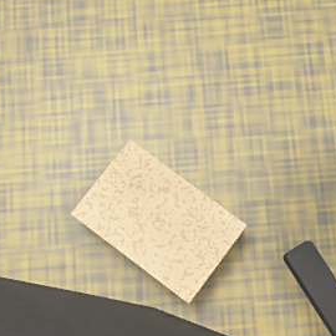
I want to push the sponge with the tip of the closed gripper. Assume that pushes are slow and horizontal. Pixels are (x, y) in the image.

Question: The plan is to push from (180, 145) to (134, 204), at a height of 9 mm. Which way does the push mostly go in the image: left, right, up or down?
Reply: down

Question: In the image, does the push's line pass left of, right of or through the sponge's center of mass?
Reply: Left of it

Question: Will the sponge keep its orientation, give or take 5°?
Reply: No
